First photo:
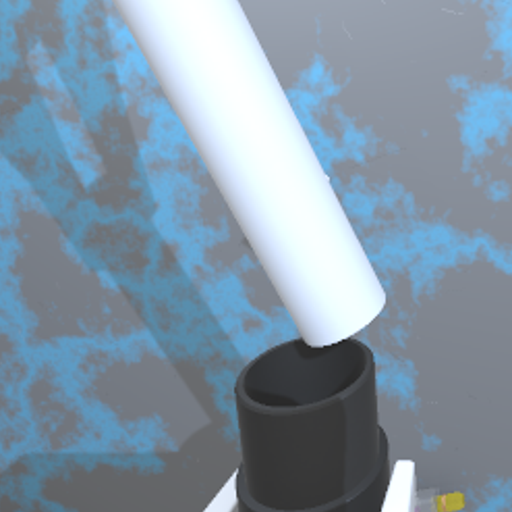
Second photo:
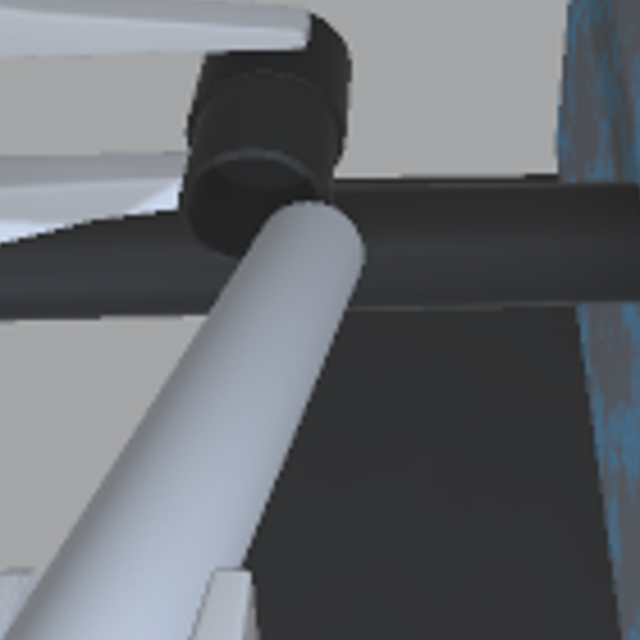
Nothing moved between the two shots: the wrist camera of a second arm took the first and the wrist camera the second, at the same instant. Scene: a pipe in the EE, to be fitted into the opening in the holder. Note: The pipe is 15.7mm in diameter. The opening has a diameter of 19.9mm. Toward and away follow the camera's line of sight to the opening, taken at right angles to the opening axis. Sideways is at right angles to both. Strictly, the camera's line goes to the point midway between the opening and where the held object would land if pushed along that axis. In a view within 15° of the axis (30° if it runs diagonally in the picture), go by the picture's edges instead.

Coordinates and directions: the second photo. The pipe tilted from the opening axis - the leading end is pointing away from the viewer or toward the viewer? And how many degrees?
away, 18°
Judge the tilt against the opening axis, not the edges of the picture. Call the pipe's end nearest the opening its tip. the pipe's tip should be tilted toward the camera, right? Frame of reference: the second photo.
yes
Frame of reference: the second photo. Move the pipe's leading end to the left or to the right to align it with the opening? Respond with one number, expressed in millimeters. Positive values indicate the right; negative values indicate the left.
-9
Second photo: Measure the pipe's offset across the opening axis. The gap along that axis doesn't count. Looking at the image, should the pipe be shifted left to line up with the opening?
Yes
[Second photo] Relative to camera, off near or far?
Far
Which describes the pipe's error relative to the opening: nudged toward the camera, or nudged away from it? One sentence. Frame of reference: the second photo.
It's nudged away from the camera.
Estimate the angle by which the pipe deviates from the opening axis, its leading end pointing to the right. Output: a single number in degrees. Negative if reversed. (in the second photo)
10
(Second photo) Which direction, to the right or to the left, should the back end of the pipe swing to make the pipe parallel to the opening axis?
right
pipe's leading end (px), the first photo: (345, 316)
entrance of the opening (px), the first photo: (306, 368)
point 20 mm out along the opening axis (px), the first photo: (297, 258)
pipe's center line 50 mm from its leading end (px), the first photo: (209, 60)
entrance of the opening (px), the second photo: (253, 210)
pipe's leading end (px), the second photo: (310, 253)
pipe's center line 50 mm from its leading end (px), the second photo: (212, 443)
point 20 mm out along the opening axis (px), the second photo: (236, 310)
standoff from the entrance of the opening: 5 mm
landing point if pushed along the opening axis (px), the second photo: (312, 228)
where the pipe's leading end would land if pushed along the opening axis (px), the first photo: (347, 342)
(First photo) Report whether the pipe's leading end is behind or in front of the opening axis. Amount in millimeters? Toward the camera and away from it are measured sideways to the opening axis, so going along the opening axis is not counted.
behind, 6 mm
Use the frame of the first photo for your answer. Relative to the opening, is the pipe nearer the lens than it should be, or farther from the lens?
Farther
